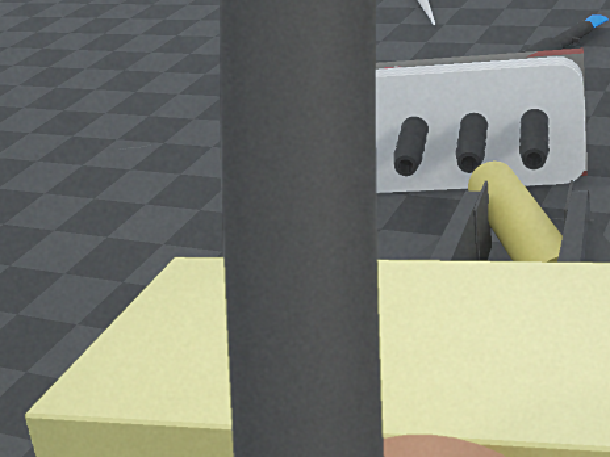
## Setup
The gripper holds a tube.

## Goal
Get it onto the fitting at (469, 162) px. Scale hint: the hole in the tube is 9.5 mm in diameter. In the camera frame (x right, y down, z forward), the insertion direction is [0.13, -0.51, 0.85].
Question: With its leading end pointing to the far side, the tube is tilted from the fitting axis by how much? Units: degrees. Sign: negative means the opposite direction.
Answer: 4
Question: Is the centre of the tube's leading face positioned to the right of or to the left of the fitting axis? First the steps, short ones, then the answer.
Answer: Leading end at (491, 182), fitting at (469, 162)
Gap along the axis ≈ 26.5 mm
Pushed straight on, it lands at (494, 140)
Its miss has a component of 23.2 px right
Scale that way ≈ 3.35 px/mm
Offset = 23.2 / 3.35 = 6.9 mm
Final answer: Right
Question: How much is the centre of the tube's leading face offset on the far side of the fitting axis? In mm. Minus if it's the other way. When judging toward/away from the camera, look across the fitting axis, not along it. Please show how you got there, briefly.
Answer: Leading end at (491, 182), fitting at (469, 162)
Gap along the axis ≈ 26.5 mm
Pushed straight on, it lands at (494, 140)
Its miss has a component of 24.7 px to the near side
Scale that way ≈ 2.99 px/mm
Offset = 24.7 / 2.99 = 8.3 mm
Final answer: -8.3
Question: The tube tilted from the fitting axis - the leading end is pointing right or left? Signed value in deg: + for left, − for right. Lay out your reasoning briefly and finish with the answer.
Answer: Leading end at (491, 182)
30 mm back along its center line: (526, 233)
If it were straight, that would be at (485, 239)
The difference has a component of 40.0 px right
At about 4.02 px/mm, that's 40.0 / 4.02 = 10.0 mm
Its tail end leans asin(10.0 / 30) = 19° that way, so its leading end points left
Final answer: 19
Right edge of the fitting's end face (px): (480, 163)
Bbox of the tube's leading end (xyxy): [467, 160, 514, 204]
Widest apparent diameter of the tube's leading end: 49 px
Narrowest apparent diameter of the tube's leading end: 41 px
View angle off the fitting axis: 27°
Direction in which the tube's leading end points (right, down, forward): [-0.20, -0.46, 0.86]
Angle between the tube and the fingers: 26°
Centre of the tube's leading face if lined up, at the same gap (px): (463, 206)
